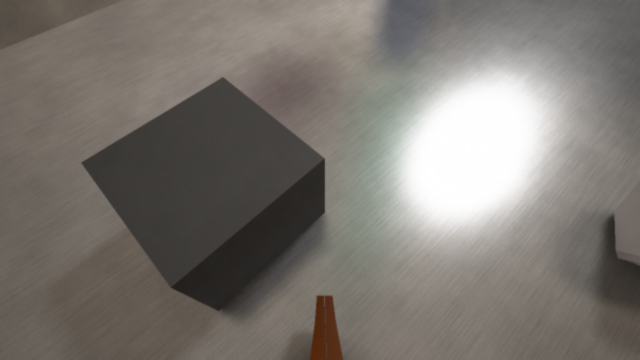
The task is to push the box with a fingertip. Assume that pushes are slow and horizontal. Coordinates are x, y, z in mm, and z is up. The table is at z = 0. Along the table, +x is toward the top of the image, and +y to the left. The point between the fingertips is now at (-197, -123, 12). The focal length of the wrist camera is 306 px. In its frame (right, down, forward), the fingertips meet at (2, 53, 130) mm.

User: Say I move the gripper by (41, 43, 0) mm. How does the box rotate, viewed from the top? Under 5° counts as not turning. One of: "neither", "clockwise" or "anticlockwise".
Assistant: neither

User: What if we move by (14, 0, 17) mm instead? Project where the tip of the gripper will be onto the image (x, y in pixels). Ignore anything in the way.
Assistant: (324, 259)
